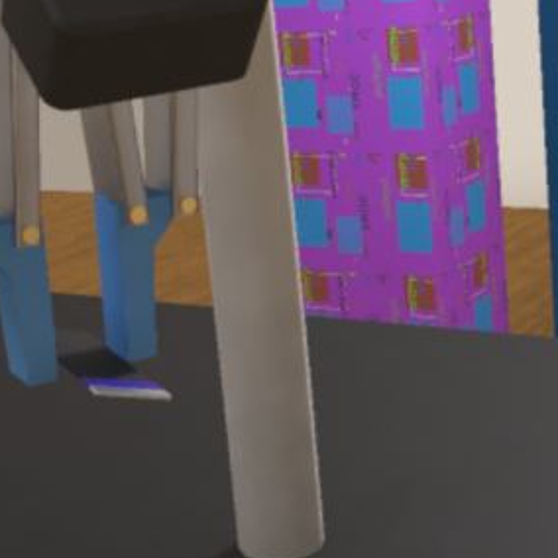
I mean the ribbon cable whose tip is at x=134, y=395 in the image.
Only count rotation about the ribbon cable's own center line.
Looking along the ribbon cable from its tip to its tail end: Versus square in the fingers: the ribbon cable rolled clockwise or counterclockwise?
clockwise
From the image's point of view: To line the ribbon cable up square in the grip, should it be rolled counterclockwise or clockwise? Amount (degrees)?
counterclockwise, 17.6 degrees
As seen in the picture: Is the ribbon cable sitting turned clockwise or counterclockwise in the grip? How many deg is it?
clockwise, 17.6 degrees
